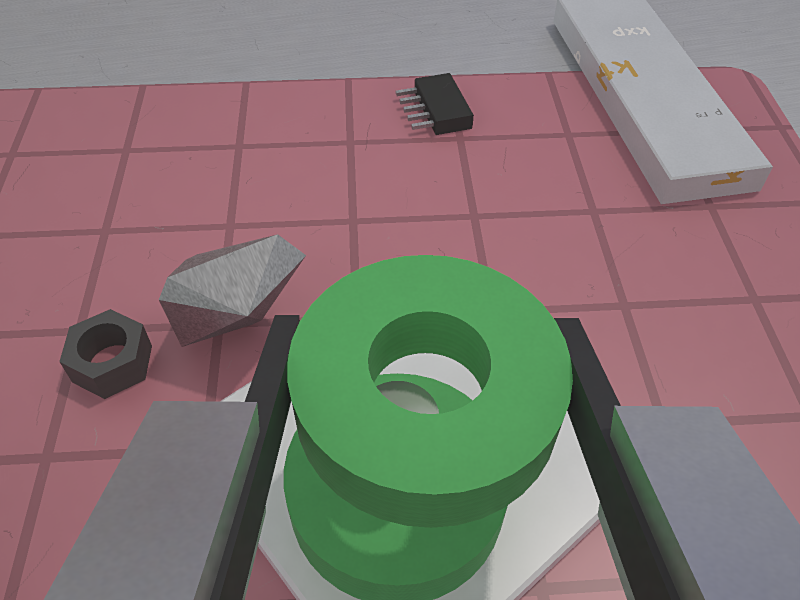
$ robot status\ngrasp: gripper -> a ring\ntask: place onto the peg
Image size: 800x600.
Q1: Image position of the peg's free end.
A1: (398, 415)

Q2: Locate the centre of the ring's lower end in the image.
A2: (426, 400)

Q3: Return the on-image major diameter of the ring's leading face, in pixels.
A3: 264 px

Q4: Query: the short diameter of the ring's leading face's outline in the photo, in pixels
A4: 228 px

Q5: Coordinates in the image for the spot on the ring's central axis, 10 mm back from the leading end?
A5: (428, 370)

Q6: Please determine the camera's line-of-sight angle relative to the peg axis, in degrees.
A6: 30 degrees

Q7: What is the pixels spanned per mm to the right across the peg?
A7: 5.2

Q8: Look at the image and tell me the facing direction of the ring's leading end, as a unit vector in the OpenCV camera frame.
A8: [-0.01, 0.64, 0.77]

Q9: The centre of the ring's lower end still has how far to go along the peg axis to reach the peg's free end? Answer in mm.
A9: 5.4 mm

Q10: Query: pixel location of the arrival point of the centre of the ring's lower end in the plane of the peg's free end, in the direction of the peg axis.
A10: (425, 415)

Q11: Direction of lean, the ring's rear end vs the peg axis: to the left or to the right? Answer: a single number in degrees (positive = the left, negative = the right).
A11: 0

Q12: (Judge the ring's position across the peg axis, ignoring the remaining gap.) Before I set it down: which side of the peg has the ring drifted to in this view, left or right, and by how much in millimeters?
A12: Right, 5.3 millimeters

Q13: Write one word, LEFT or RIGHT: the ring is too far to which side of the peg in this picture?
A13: RIGHT

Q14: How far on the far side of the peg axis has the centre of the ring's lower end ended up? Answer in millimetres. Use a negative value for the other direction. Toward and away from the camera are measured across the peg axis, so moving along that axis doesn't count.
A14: +0.5
